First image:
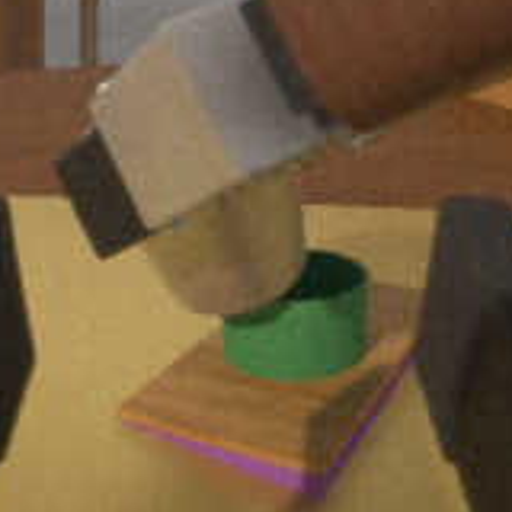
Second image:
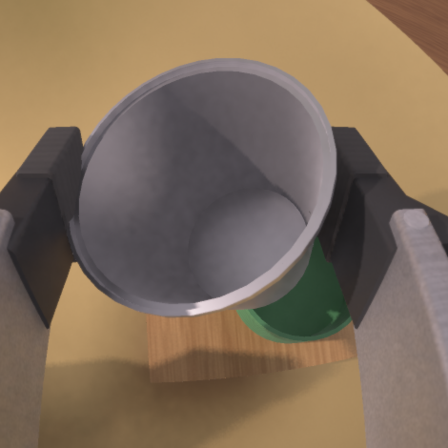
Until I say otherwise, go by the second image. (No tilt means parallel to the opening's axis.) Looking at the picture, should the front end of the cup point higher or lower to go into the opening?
higher
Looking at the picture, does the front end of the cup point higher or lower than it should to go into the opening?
lower
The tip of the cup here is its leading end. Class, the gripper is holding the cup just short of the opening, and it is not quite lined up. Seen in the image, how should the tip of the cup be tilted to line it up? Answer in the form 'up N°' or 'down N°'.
up 3.0°
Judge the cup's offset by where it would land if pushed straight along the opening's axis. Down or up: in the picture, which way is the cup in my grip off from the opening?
up
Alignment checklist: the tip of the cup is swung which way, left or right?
right
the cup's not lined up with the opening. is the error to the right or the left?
to the left
